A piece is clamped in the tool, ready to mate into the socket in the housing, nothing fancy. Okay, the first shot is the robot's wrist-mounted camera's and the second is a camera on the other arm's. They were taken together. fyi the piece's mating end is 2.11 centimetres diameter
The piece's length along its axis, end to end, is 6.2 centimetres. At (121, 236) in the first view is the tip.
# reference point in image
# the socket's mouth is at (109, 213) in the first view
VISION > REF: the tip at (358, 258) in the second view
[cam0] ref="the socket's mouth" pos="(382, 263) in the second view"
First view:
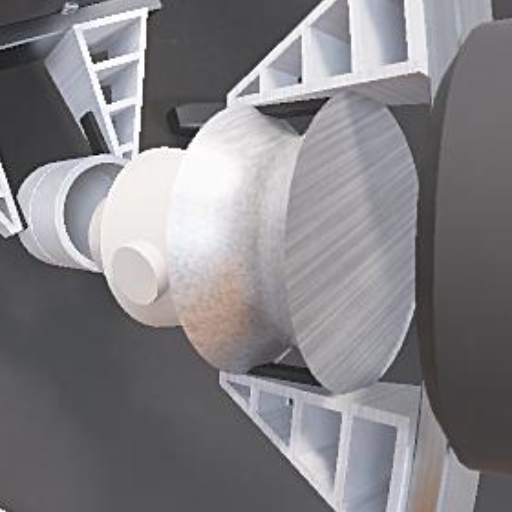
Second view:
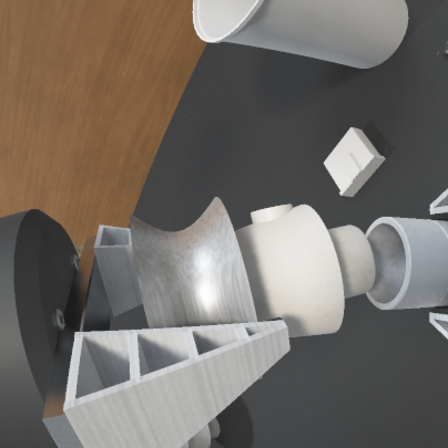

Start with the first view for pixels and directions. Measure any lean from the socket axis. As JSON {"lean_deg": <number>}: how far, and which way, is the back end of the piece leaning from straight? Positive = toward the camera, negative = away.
{"lean_deg": -14}

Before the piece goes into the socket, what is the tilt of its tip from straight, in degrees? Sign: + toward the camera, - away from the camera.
+14°

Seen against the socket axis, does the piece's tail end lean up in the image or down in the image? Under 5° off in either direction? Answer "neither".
neither

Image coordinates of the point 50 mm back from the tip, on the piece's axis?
(309, 241)

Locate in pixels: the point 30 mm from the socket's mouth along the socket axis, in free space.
(180, 213)

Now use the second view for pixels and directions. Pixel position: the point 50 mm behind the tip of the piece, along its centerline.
(194, 298)

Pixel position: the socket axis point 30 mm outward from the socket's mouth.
(287, 262)

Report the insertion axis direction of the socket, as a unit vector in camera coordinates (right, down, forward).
[0.92, 0.01, 0.39]

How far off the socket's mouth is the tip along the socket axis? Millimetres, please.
5.3 mm

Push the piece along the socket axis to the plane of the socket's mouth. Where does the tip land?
(373, 258)

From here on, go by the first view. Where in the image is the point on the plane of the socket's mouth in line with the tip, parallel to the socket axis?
(111, 235)
